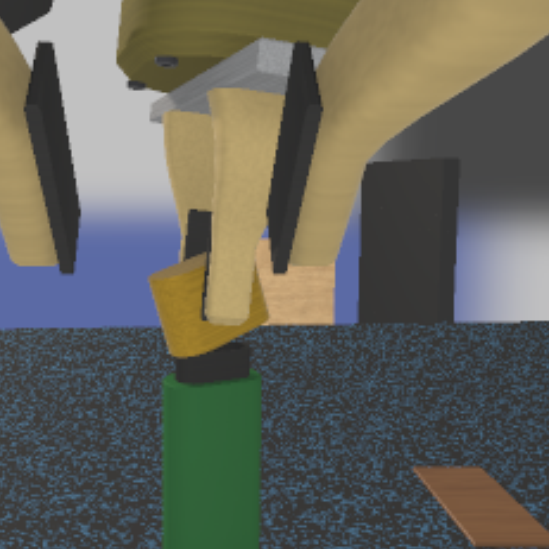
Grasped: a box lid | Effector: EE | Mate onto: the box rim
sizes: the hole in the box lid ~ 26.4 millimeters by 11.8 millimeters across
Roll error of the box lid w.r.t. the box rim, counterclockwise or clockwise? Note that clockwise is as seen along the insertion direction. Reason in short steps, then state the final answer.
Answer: Across its bottom, its midline runs from (175, 357) to (262, 314)
Matched to the box rim, that would run from (170, 355) to (268, 315)
So it's rolled about 12° counterclockwise
Answer: counterclockwise
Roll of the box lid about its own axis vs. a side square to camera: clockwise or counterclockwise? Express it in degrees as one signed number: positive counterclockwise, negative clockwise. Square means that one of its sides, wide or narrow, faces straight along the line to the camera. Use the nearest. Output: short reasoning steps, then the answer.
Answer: Across its bottom, its midline runs from (175, 357) to (262, 314)
Square to the camera, that would run from (165, 350) to (276, 319)
So it's rolled about 35° counterclockwise
Answer: 35
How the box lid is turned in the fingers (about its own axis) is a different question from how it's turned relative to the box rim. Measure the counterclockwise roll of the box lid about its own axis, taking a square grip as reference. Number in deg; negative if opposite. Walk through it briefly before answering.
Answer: Across its bottom, its midline runs from (175, 357) to (262, 314)
Square in the fingers, that would run from (167, 353) to (272, 316)
So it's rolled about 21° counterclockwise
Answer: 21
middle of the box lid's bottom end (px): (220, 334)
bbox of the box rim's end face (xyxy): [174, 341, 250, 354]
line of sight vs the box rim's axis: 76 deg
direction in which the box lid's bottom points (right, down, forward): [0.27, 0.95, 0.14]
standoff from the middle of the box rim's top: 15.7 mm
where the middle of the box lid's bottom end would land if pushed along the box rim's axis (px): (220, 395)
